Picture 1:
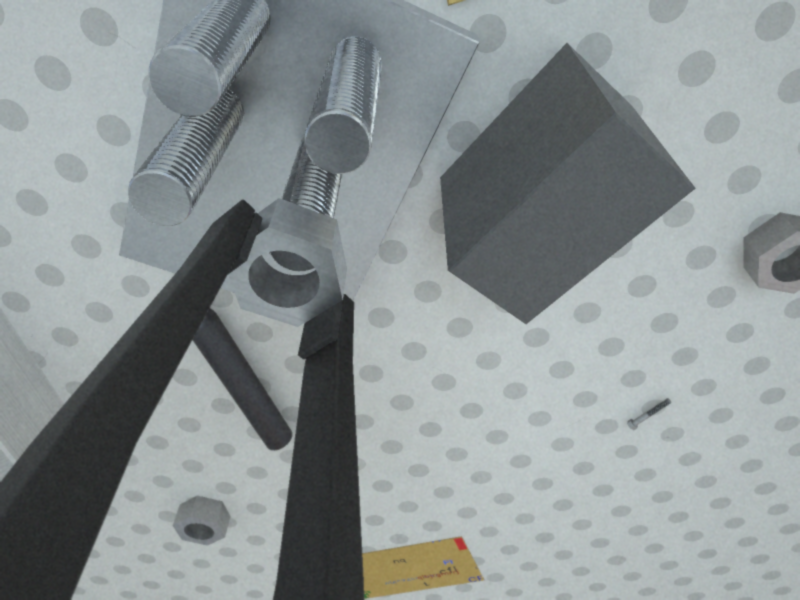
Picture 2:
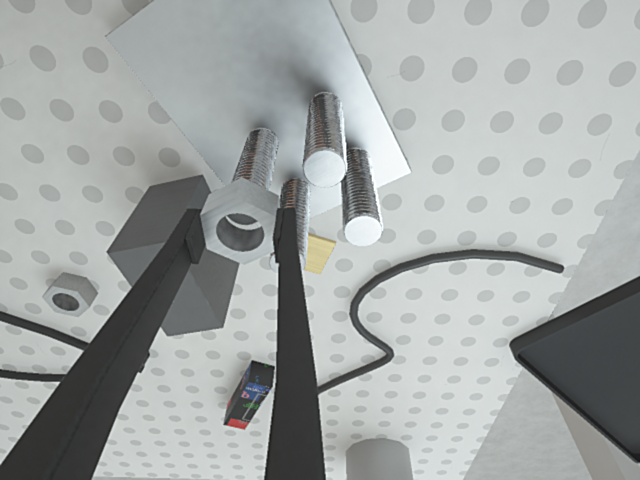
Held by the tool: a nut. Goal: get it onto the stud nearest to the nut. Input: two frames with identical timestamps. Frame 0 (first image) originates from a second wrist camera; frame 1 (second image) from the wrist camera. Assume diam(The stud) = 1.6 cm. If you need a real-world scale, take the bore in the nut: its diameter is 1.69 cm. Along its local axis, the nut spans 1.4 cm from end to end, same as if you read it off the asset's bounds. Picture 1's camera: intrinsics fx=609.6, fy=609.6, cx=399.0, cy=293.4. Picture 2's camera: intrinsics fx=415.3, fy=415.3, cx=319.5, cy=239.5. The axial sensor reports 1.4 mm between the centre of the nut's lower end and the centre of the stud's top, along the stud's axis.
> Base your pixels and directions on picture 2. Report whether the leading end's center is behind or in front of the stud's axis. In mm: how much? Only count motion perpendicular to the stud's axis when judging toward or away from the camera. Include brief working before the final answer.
Picture 2: leading end at (246, 211), stud at (243, 209)
Picture 1: leading end at (292, 248), stud at (297, 248)
Let g be the gap along the axis, d the offset away from picture 2's camera, and s the offset to the right in picture 2
s ≈ 1.1 mm
In picture 2 it looks 0.4 mm out along the axis: 0.58 g + 0.82 d = 0.4
In picture 1 it looks 0.3 mm out along the axis: 0.57 g - 0.49 d - 0.66 s = 0.3
Solving: g = 1.4 mm, d = -0.5 mm
Final answer: 0.5 mm in front
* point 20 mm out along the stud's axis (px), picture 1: (284, 296)
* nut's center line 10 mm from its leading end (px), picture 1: (286, 271)
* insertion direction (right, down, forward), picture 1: [0.02, -0.61, 0.79]
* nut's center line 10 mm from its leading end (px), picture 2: (241, 227)
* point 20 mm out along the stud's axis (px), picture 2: (234, 242)
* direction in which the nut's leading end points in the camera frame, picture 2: [0.02, -0.61, 0.79]
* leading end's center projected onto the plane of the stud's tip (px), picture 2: (246, 209)
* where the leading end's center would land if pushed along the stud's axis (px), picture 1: (293, 245)
